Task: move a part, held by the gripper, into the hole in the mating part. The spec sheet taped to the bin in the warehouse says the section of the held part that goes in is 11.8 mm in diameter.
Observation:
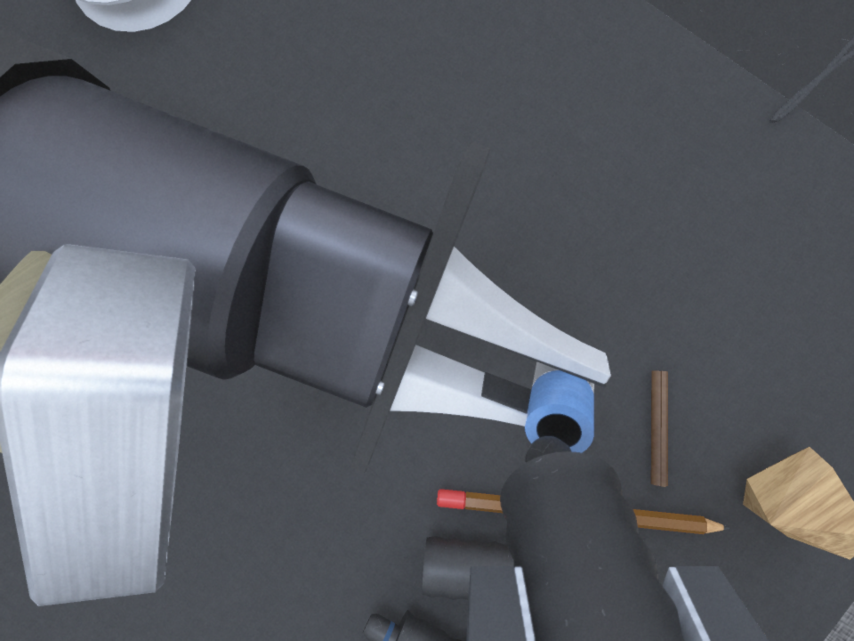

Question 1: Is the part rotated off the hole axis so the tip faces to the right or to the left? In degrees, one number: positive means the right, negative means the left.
-16.4
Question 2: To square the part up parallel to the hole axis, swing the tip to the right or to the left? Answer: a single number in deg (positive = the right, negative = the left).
16.4
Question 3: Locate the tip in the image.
(546, 449)
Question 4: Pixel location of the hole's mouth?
(558, 431)
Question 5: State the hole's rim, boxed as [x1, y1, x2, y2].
[536, 413, 581, 448]
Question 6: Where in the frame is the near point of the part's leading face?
(547, 436)
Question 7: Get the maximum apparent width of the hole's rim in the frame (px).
46
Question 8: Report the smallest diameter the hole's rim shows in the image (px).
34
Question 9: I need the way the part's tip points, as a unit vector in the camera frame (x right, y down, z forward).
[0.00, -0.48, 0.88]
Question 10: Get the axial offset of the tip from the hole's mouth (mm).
9
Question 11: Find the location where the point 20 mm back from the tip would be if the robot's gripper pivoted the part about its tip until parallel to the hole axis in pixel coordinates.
(538, 509)
